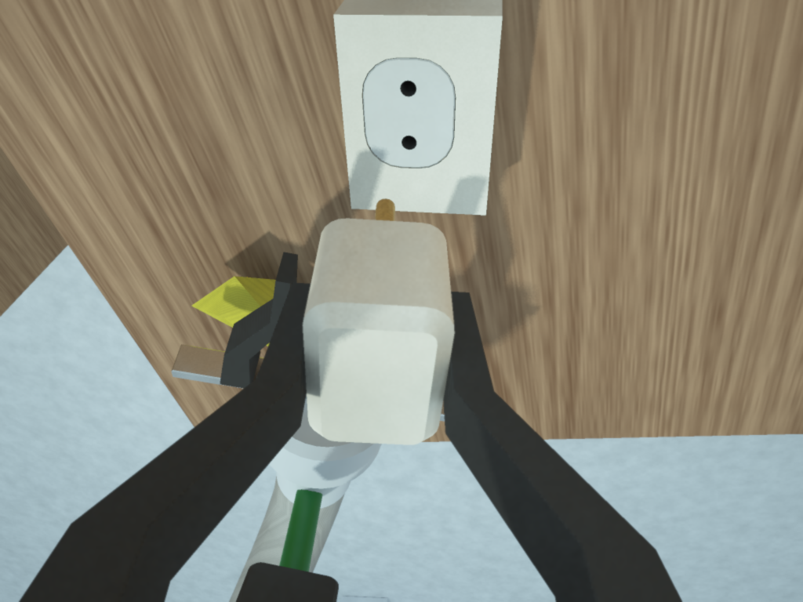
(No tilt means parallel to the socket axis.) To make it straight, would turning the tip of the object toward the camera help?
Yes
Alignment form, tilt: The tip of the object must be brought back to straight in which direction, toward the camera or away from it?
The tip must be brought back 3° toward the camera.
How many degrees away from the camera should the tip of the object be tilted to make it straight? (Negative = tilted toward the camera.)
-3°
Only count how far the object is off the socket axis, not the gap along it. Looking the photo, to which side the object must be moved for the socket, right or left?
Left
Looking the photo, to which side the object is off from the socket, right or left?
Right
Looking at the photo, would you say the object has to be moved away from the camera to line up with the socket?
Yes
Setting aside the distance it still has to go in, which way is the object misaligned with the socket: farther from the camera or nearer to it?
Nearer
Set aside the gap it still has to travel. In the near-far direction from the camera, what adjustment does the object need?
Move it farther from the camera.
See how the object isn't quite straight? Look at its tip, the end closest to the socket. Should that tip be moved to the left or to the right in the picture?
Right
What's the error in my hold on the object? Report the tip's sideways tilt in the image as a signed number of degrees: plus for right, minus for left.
-6°
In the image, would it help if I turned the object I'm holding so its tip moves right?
Yes
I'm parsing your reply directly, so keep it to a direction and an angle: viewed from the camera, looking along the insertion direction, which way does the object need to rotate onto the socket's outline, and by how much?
counterclockwise 5°
